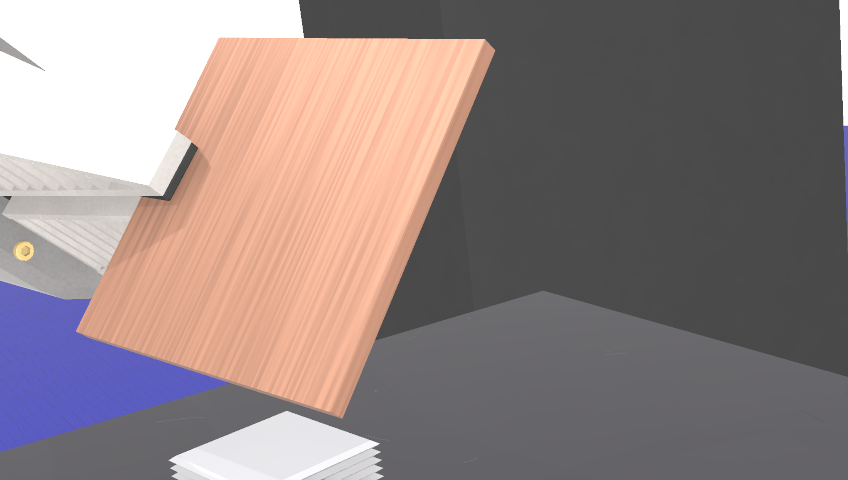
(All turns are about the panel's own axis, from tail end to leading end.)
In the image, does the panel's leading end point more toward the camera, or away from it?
Toward
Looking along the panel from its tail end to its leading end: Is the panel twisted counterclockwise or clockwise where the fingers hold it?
Clockwise
